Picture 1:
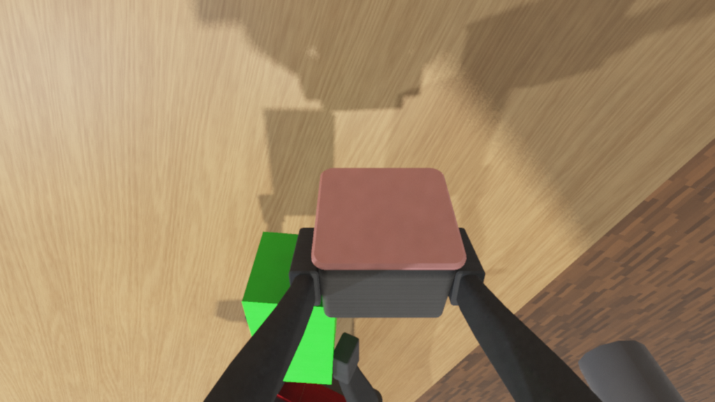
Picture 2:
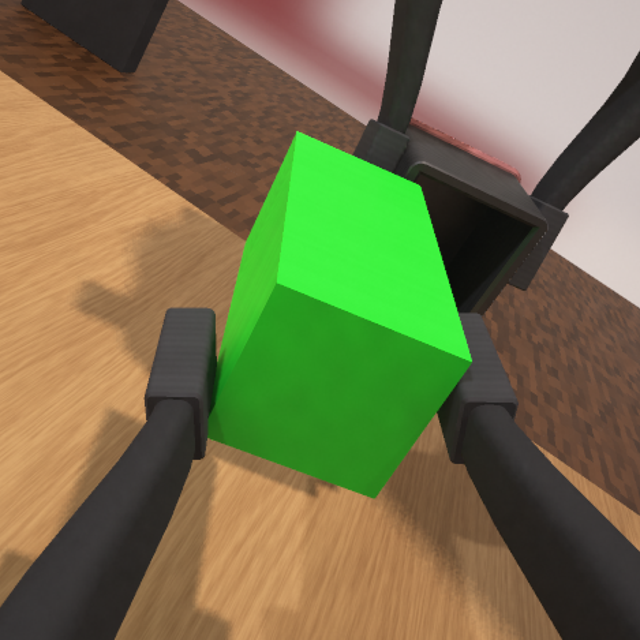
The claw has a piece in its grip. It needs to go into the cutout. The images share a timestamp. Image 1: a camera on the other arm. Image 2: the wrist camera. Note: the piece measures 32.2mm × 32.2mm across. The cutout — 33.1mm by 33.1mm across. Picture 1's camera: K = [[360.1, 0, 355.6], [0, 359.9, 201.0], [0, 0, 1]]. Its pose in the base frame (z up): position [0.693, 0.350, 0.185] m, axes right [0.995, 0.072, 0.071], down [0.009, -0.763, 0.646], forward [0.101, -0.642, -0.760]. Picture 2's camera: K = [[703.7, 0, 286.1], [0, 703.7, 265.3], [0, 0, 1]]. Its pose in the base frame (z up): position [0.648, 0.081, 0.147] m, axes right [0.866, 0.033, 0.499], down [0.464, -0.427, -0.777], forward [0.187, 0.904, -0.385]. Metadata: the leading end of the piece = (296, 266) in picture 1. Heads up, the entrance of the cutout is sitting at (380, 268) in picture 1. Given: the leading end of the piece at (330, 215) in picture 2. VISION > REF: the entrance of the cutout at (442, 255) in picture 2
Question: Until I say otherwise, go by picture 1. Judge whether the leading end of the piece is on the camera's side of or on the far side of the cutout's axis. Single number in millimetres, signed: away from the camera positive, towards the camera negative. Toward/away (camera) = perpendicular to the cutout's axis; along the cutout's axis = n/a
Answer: 4
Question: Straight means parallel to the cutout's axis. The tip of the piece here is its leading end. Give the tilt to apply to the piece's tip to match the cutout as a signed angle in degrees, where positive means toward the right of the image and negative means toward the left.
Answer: -4°
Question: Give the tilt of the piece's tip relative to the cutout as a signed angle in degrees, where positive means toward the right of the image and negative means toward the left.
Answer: +4°
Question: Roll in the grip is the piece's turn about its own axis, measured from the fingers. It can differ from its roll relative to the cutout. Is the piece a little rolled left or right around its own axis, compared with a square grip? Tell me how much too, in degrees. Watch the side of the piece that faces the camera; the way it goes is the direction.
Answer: Right, 22°
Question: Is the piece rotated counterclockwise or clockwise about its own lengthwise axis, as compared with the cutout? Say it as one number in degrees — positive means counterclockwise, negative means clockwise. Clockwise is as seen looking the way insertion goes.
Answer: 2
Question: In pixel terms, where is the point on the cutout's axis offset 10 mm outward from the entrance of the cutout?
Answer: (379, 283)
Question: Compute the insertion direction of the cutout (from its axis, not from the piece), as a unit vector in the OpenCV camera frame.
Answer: [0.00, -0.72, -0.69]
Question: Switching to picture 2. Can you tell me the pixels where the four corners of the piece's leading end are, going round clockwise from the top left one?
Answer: (297, 131), (420, 185), (359, 290), (245, 243)
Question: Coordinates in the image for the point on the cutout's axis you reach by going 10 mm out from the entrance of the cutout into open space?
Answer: (450, 276)
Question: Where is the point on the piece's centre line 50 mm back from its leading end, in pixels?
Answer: (330, 328)
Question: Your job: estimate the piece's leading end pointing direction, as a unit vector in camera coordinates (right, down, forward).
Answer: [0.06, -0.48, 0.88]
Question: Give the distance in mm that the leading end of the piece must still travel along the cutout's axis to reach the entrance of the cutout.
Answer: 1 mm
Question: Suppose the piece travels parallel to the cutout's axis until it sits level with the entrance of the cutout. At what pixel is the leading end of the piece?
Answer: (329, 213)
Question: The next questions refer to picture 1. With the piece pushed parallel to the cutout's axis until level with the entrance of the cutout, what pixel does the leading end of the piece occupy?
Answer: (295, 264)
